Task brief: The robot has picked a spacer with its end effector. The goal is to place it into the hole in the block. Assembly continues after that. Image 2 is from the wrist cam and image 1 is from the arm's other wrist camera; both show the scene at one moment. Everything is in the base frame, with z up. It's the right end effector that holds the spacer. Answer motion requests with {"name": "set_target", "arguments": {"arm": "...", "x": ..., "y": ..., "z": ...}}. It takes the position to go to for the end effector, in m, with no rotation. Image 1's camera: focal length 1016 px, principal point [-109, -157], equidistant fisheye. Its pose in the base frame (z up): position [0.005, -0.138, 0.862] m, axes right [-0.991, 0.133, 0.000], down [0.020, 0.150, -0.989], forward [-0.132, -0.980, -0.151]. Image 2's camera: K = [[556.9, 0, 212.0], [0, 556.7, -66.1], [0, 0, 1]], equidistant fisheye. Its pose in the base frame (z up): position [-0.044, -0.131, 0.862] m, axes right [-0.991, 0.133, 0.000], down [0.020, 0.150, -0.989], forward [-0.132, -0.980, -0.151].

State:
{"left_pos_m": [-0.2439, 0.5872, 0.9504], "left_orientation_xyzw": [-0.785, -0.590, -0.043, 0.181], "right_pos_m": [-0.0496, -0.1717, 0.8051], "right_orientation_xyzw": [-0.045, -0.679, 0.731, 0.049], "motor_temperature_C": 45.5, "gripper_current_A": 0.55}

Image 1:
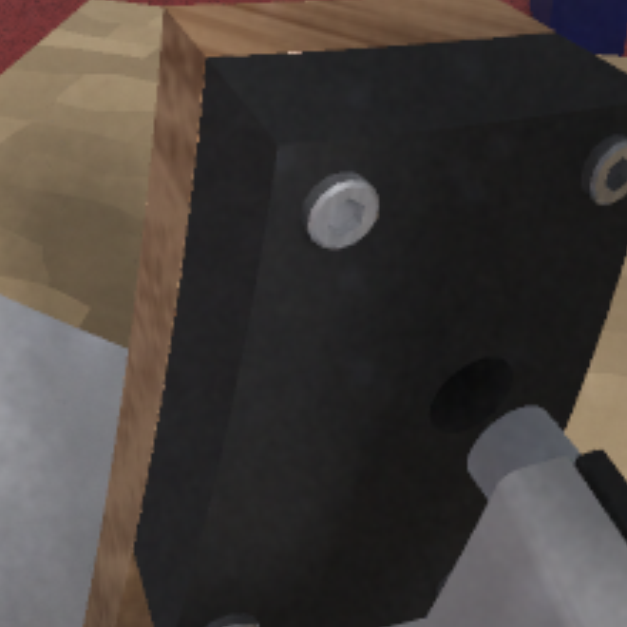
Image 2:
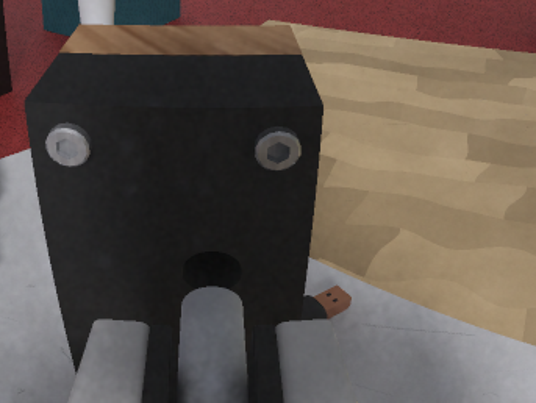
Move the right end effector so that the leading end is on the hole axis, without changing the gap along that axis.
{"name": "set_target", "arguments": {"arm": "right", "x": -0.0496, "y": -0.1717, "z": 0.8050}}
